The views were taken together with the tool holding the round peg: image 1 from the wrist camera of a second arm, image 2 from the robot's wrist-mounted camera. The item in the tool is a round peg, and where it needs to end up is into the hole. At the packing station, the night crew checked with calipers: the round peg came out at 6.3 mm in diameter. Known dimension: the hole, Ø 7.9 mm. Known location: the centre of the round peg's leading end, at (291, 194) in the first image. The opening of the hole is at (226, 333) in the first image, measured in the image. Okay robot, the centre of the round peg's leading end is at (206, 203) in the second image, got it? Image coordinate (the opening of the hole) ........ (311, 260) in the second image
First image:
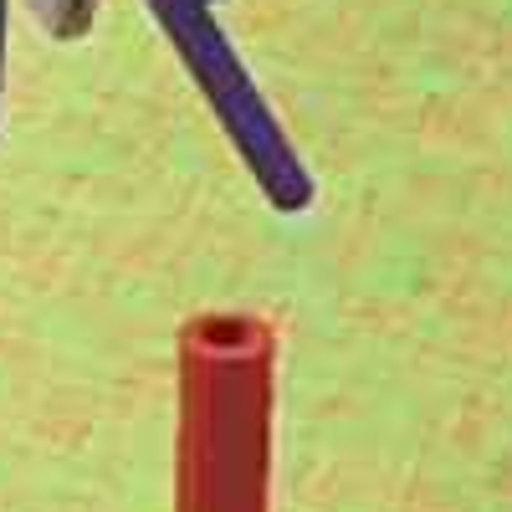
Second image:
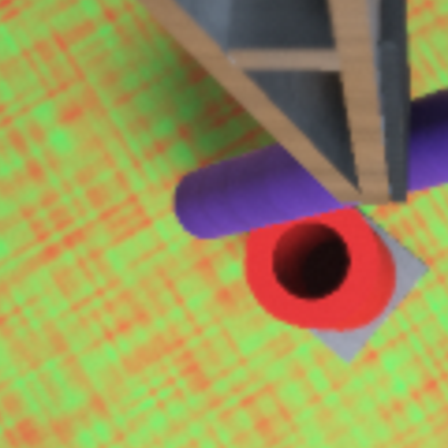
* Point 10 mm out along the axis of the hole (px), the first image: (228, 270)
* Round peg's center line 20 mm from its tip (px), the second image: (310, 174)
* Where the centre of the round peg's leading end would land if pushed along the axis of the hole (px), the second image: (239, 220)
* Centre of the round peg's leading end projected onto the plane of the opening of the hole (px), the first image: (285, 330)
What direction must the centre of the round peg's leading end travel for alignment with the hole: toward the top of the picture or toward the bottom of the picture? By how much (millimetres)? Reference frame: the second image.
Down, 4.0 mm
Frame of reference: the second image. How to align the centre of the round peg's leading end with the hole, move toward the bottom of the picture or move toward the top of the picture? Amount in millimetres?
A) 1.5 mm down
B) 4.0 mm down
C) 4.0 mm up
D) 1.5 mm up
B
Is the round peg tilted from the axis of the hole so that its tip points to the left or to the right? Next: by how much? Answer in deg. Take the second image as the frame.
Left, 33 degrees
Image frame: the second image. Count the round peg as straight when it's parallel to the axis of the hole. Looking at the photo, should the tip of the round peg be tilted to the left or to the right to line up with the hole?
To the right.
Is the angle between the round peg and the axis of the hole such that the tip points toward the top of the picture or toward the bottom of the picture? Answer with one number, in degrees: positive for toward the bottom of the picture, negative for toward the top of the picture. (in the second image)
3
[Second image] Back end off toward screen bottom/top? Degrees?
Toward screen top, 3°
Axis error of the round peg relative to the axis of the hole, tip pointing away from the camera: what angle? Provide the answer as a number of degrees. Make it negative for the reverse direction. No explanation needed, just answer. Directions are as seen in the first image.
24
